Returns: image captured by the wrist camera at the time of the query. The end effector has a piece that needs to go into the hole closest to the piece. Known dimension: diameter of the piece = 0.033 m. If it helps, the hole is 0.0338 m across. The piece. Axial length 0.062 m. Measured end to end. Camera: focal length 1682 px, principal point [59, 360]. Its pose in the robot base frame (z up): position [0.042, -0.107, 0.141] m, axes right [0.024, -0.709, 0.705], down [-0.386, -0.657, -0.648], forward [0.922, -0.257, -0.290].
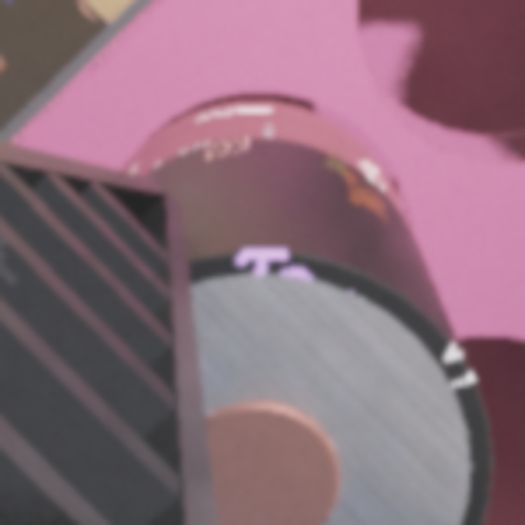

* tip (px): [250, 255]
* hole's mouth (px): [257, 244]
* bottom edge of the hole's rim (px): [251, 389]
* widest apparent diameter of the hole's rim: 306 px
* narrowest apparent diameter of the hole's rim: 295 px
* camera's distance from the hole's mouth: 18.8 cm
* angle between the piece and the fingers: 1.9 degrees
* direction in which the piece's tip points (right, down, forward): [0.10, -0.32, 0.94]
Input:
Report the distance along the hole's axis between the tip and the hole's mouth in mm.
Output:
Can't tell exactly from nearly end-on: roughly 6 to 26 mm. A look from the side would settle it.
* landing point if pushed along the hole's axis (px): [251, 237]
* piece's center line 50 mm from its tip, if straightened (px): [241, 406]
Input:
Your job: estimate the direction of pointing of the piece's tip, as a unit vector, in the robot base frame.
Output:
[0.99, -0.10, 0.00]
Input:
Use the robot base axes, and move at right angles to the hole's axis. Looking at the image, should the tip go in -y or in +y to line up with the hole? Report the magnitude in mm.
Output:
-y, 1.0 mm
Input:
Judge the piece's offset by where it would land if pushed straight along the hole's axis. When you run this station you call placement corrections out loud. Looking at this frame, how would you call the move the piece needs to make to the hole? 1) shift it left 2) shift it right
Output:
2
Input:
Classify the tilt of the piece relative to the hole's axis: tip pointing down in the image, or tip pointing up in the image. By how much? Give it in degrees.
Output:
up, 1.3 degrees
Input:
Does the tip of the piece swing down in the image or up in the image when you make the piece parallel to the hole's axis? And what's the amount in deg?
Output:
down, 1.3 degrees
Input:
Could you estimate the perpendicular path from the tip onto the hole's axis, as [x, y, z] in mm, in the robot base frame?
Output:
[-0.1, -1.0, -0.1]
